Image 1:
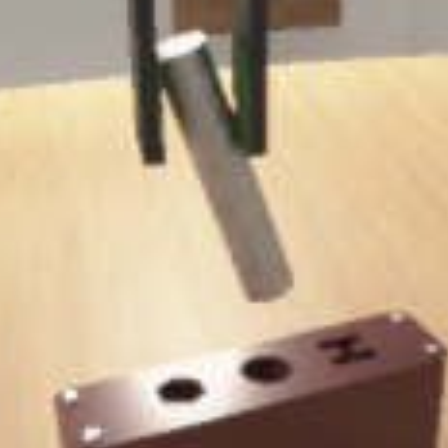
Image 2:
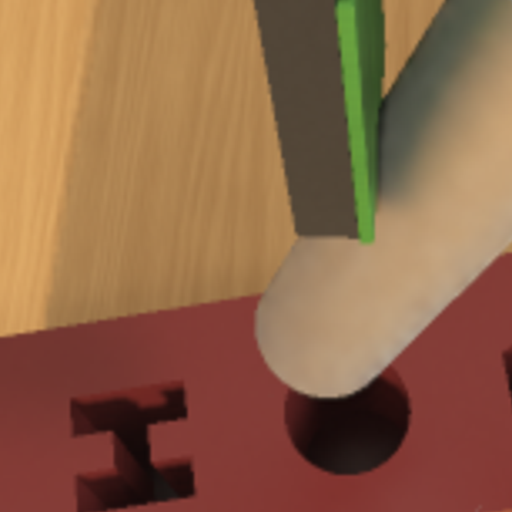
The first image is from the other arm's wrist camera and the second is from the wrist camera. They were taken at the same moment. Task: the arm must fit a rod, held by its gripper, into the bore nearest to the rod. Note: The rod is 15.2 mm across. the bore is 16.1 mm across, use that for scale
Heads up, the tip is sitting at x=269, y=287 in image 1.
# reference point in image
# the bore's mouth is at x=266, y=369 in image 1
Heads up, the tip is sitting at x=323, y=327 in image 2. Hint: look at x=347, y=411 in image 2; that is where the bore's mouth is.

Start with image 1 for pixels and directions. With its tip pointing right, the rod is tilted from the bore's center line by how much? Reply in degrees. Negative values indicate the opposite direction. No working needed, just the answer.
17.0
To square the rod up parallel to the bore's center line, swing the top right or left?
Right
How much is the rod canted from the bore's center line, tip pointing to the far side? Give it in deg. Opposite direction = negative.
3.2
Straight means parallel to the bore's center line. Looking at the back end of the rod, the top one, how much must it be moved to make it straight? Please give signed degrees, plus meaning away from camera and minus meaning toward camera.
+3.2°
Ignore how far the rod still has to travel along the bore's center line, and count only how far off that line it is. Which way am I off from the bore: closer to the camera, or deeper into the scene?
Closer to the camera.
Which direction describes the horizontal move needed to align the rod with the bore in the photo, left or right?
Left
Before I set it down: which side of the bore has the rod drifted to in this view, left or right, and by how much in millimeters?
Right, 1.1 millimeters
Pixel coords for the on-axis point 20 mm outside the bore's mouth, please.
x=265, y=312
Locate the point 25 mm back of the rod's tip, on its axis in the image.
x=242, y=215
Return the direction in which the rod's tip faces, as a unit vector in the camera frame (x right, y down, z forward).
[0.34, 0.75, 0.56]
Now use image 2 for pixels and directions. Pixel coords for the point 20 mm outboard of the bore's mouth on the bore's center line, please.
x=336, y=364
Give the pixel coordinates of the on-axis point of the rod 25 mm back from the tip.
x=384, y=252
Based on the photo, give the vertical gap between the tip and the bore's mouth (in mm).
29.1
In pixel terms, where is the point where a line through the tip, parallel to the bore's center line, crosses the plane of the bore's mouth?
x=340, y=400
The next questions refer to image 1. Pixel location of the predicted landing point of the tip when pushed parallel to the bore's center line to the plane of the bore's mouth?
x=269, y=371
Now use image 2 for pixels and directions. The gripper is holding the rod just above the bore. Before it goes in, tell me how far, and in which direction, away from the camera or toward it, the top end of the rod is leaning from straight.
5.4 degrees, toward the camera
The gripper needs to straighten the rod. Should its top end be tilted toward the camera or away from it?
away
